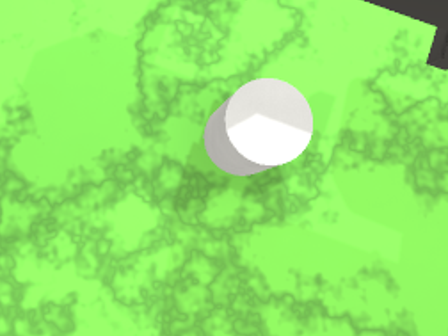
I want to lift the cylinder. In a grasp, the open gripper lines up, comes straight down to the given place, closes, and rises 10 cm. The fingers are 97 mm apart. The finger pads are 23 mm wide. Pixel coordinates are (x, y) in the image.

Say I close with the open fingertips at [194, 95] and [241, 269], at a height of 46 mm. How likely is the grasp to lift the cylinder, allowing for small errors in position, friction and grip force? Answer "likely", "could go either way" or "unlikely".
unlikely
